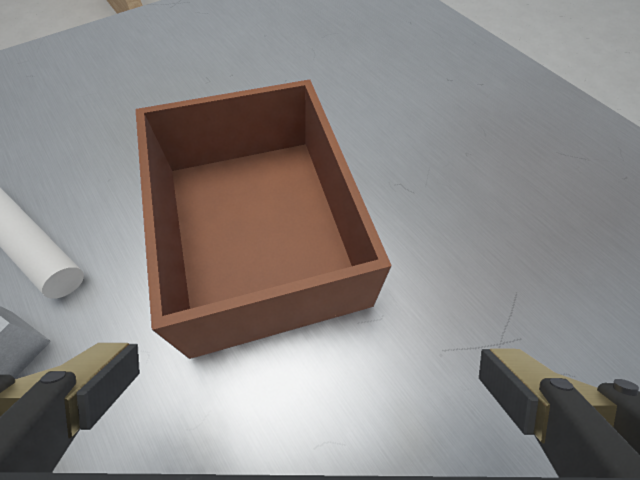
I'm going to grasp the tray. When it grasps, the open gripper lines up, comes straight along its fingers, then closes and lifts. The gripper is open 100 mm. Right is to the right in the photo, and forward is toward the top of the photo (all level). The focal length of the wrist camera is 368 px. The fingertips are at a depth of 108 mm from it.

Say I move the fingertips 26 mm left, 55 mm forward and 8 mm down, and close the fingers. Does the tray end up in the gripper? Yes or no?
No

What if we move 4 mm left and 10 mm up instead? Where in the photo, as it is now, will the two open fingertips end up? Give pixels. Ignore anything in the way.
[110, 350] and [480, 355]

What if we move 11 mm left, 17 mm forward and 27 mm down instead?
[151, 327] and [413, 332]
